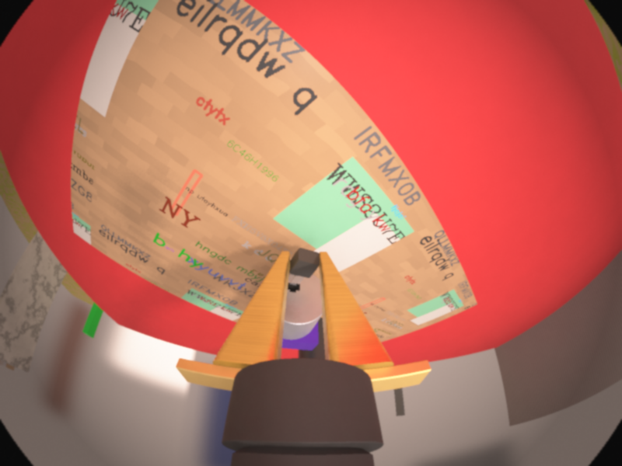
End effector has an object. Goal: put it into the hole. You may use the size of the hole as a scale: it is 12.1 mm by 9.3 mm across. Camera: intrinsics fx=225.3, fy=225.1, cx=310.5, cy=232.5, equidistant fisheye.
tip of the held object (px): [293, 279]
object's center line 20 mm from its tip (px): [302, 266]
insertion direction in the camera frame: [-0.21, 0.68, 0.70]
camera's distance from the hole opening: 19.8 cm
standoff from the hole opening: 12 mm
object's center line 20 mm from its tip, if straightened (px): [296, 265]
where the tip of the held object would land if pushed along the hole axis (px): [290, 286]
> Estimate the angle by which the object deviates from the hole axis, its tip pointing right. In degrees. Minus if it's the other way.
-11
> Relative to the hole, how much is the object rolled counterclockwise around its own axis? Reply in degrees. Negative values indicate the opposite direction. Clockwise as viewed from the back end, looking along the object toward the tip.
+1
